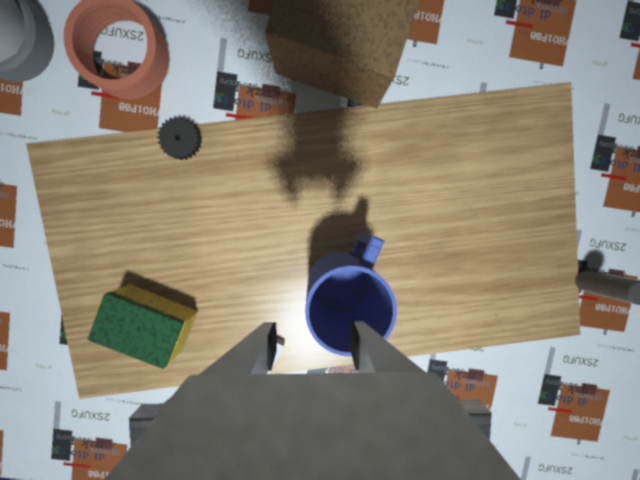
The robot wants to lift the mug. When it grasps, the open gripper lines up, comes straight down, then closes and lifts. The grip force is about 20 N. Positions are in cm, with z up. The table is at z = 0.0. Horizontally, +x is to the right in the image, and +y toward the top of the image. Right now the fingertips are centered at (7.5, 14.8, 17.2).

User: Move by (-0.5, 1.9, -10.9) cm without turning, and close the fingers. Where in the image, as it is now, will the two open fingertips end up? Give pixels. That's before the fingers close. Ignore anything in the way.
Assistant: (288, 265) and (328, 265)

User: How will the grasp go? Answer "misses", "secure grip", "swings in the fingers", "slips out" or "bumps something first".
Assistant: bumps something first

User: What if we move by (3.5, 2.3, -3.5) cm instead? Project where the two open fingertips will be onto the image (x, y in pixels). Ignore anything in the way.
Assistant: (337, 278) and (395, 278)

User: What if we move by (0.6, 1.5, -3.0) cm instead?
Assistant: (292, 291) and (352, 291)
